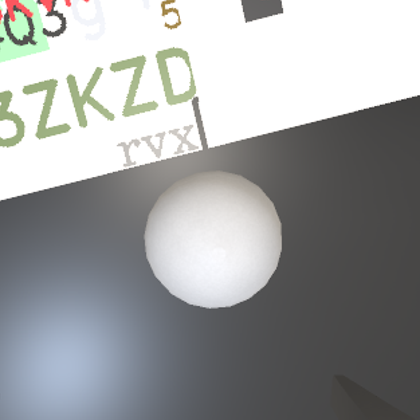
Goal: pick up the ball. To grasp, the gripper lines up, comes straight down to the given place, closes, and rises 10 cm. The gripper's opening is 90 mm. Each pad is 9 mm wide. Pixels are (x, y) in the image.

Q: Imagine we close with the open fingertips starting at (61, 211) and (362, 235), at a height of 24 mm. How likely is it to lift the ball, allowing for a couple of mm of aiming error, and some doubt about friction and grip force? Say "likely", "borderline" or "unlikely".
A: likely
